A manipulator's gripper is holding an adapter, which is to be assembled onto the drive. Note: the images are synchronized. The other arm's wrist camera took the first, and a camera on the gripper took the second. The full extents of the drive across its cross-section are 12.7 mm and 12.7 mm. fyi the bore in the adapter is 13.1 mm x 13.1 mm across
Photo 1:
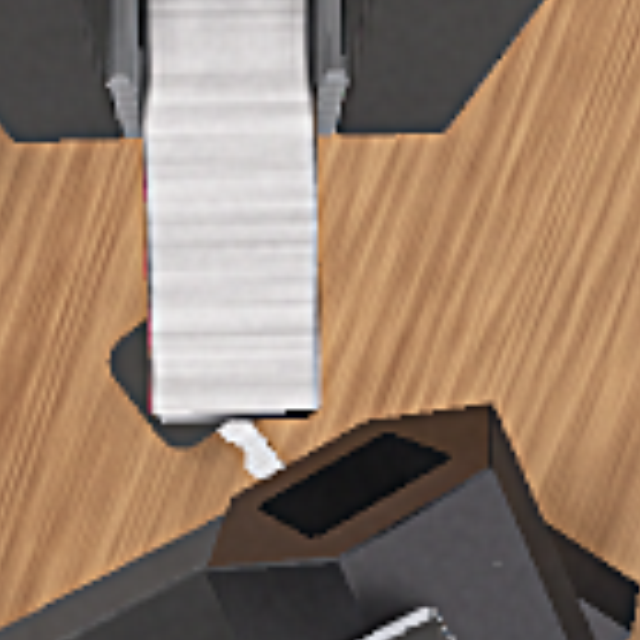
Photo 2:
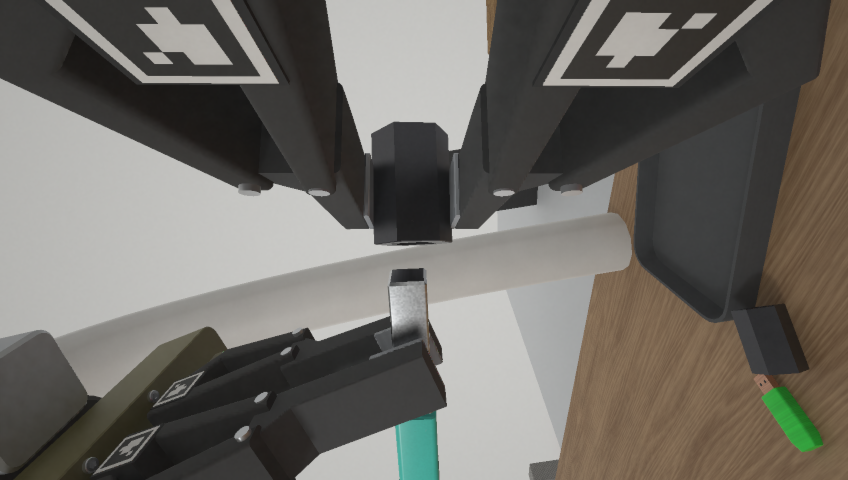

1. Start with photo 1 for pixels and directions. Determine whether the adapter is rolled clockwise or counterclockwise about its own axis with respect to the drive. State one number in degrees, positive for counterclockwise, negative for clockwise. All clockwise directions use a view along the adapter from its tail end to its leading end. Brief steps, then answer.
Across its leading end, its midline runs from (212, 563) to (484, 405)
Matched to the drive, that would run from (203, 545) to (502, 418)
So it's rolled about 21° clockwise
Answer: -21

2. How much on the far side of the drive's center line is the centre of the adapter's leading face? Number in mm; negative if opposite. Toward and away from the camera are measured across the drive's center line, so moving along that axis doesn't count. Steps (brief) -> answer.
Photo 1: leading end at (352, 482), drive at (235, 400)
Photo 2: leading end at (413, 243), drive at (407, 275)
Let g be the gap along the axis, d the offset away from photo 1's camera, and s the offset to the right in photo 1
s ≈ 9.1 mm
In photo 1 it looks 6.7 mm out along the axis: 0.96 g - 0.28 d + 0.01 s = 6.7
In photo 2 it looks 2.9 mm across the axis (right is positive): 1.0 d + 0.02 s = 2.9
Solving: g = 7.7 mm, d = 2.7 mm
Answer: 2.7

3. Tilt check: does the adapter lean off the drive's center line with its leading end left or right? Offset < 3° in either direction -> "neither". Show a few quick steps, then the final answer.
Leading end at (352, 482)
10 mm back along its center line: (400, 590)
If it were straight, that would be at (353, 601)
The difference has a component of 47.7 px right
At about 12.42 px/mm, that's 47.7 / 12.42 = 3.8 mm
Its tail end leans asin(3.8 / 10) = 22° that way, so its leading end points left
Answer: left
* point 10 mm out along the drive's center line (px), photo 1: (237, 523)
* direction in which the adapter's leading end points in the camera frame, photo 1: [-0.40, -0.90, -0.18]
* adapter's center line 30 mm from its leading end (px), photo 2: (411, 159)
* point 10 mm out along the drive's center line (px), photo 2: (405, 246)
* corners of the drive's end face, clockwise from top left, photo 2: (392, 269), (423, 268), (423, 281), (390, 282)
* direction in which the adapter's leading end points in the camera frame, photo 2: [0.03, 1.00, -0.08]
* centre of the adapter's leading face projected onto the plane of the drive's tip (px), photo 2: (414, 264)
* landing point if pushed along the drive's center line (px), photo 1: (351, 388)

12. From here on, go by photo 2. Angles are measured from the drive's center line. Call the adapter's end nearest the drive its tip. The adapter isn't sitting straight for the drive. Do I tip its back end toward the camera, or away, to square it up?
Toward

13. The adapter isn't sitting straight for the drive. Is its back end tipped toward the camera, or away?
Away
